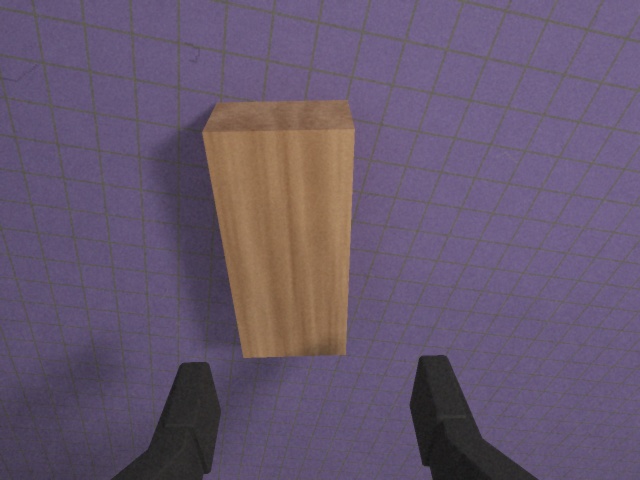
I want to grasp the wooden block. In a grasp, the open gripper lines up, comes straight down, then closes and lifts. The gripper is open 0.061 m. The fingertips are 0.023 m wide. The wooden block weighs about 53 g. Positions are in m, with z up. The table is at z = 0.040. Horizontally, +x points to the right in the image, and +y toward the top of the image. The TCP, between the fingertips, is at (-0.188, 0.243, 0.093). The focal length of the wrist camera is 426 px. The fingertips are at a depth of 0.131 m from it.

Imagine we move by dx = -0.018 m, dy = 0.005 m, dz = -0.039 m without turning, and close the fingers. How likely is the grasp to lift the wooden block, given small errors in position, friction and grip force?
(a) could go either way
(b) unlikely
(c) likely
a

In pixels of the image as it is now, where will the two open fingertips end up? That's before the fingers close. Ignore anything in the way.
(182, 289) and (346, 285)

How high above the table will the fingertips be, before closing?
0.014 m
